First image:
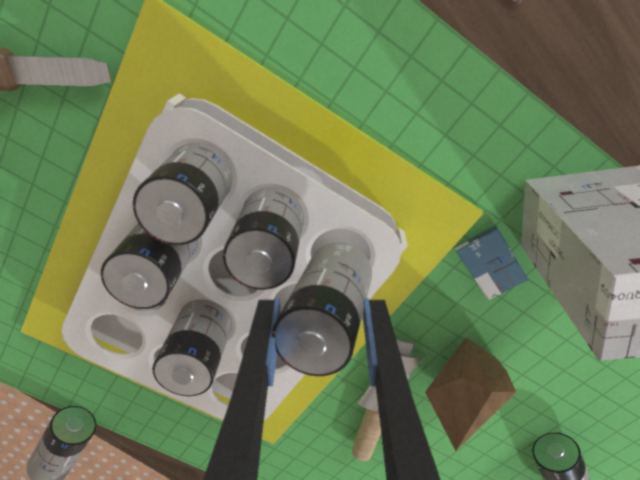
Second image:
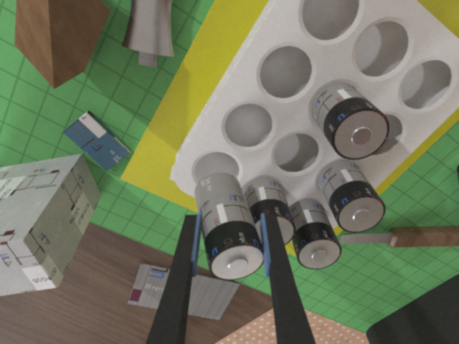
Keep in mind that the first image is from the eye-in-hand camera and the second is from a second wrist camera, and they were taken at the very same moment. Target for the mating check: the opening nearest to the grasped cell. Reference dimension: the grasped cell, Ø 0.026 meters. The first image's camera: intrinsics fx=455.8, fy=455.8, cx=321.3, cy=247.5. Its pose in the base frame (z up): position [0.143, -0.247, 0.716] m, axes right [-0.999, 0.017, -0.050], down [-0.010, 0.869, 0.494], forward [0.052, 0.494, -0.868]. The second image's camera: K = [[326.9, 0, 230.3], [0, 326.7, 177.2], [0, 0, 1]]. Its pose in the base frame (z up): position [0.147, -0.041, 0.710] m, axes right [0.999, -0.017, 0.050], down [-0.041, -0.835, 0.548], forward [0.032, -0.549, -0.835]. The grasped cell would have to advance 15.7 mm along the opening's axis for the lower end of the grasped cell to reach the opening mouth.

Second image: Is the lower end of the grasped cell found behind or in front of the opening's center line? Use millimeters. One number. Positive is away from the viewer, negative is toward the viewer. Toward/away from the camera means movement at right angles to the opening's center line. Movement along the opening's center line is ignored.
2.1
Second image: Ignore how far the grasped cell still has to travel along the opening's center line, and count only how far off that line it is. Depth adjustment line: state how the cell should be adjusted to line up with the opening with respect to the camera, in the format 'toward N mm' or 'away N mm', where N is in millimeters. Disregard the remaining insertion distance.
toward 2.1 mm
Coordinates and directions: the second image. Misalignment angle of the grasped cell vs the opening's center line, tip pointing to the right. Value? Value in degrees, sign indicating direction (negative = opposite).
-9
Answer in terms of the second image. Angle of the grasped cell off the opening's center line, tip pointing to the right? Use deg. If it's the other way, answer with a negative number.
-9
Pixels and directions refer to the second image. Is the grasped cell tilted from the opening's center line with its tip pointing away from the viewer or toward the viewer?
Toward
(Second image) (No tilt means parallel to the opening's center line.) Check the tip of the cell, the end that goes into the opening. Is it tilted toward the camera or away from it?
Toward the camera
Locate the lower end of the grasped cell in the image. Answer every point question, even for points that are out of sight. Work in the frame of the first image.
(340, 271)
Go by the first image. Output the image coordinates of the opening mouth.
(340, 256)
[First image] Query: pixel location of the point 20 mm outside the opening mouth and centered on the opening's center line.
(339, 281)
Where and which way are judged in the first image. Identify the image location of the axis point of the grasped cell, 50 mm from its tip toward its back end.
(311, 342)
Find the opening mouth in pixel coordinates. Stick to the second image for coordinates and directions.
(217, 172)
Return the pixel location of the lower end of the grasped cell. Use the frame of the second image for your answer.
(217, 190)
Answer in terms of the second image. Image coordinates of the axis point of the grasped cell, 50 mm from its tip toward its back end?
(237, 263)
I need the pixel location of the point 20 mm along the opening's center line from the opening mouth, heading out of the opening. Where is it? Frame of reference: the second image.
(217, 191)
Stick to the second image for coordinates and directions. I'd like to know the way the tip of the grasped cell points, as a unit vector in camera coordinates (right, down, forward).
[-0.21, -0.62, 0.76]
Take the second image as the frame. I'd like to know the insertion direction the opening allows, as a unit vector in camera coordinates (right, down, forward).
[-0.05, -0.55, 0.83]
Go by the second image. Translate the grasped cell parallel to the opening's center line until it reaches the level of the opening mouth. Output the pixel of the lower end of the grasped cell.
(217, 175)
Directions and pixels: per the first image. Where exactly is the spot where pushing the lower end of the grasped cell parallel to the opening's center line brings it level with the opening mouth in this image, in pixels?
(340, 252)
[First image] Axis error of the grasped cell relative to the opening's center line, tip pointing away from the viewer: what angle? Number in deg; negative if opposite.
6
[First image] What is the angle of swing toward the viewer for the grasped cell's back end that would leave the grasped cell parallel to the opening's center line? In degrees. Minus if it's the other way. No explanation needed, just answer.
-6
